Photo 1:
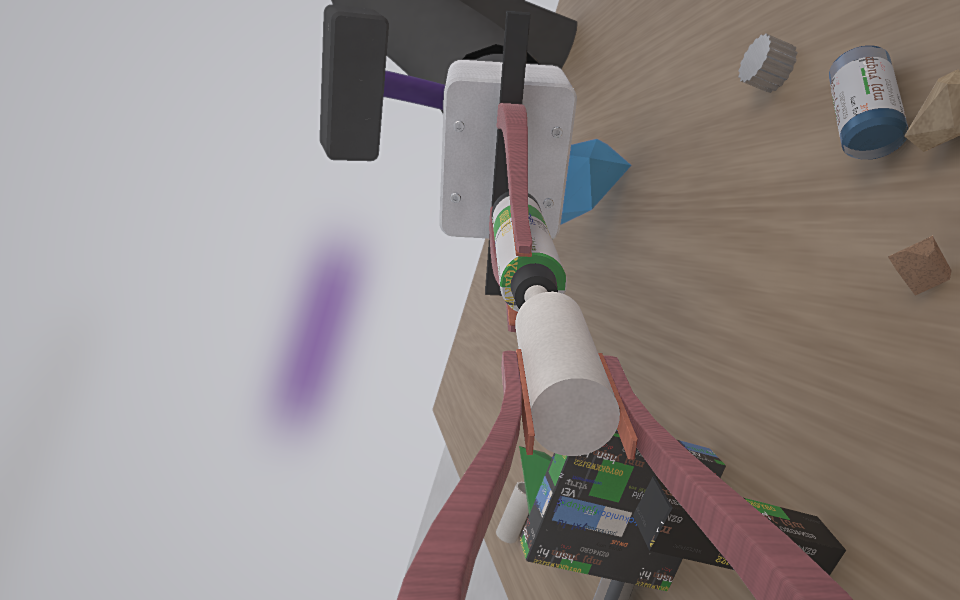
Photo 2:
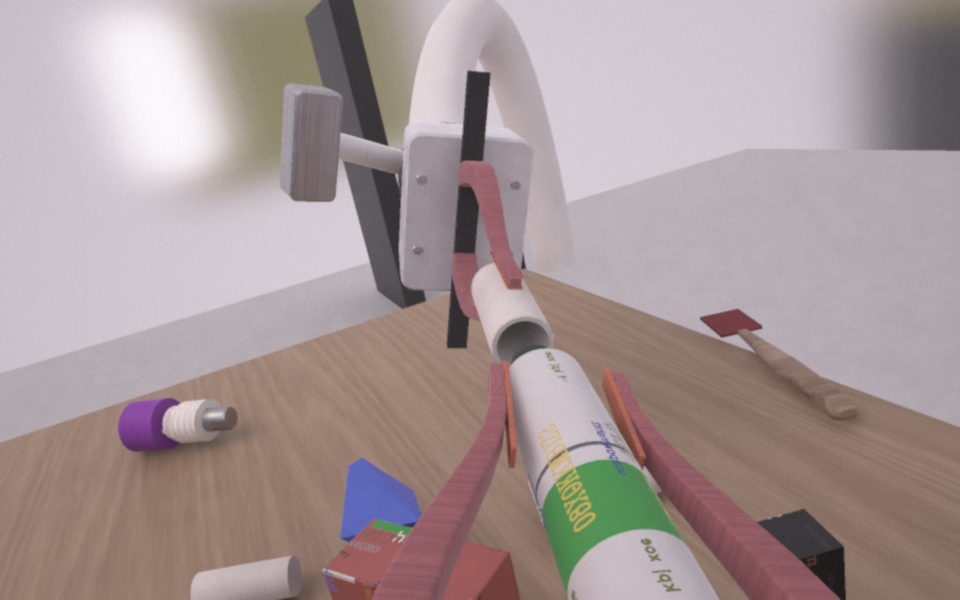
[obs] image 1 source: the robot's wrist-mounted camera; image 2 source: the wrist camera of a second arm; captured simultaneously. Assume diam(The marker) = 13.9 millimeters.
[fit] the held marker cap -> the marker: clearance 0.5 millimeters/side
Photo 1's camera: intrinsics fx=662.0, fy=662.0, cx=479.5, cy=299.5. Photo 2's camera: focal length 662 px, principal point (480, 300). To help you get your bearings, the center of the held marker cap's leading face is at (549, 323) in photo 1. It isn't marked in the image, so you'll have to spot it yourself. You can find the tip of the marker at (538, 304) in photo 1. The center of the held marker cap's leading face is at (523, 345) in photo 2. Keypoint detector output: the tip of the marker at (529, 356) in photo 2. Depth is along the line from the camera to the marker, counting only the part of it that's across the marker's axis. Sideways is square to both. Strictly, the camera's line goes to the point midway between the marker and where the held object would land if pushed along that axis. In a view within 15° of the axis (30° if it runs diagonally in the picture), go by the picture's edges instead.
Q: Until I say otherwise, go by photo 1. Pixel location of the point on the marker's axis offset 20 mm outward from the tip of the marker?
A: (546, 335)
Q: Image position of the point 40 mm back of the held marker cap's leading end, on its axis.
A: (570, 401)
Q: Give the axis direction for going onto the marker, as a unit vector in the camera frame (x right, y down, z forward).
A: [-0.01, -0.37, 0.93]
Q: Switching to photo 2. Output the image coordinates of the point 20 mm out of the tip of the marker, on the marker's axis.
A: (515, 326)
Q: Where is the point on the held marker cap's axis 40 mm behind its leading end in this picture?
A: (500, 294)
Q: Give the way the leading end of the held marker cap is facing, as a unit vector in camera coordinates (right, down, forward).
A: [0.13, 0.36, -0.92]
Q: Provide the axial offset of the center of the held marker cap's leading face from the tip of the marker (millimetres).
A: 10.7 mm
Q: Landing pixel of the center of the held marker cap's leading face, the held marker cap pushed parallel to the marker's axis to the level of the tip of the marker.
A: (531, 363)
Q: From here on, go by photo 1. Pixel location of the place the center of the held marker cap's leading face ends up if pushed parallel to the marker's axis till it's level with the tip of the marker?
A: (545, 307)
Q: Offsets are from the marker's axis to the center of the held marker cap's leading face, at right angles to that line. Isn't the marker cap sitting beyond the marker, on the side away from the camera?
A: Yes
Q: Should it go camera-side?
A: Yes.
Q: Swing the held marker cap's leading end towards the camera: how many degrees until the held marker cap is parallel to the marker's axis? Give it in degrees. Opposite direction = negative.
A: 0
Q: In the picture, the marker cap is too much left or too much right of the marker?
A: Too much right
